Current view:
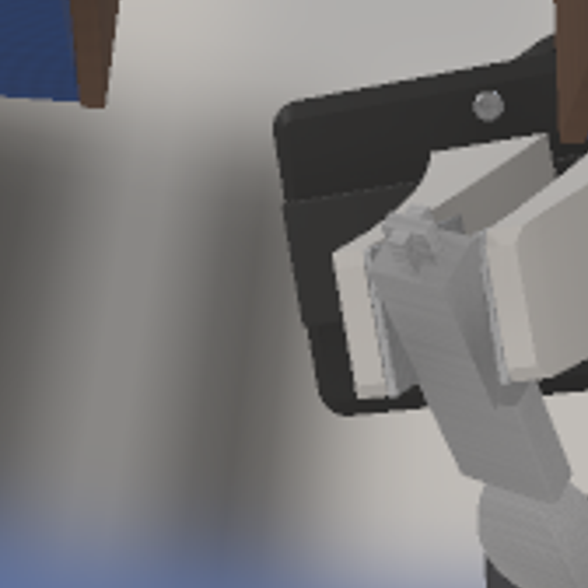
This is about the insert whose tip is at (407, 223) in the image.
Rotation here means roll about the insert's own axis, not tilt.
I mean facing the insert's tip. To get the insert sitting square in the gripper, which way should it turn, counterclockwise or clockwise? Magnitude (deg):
24 degrees counterclockwise

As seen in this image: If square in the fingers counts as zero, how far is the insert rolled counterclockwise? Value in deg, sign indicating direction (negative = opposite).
-24
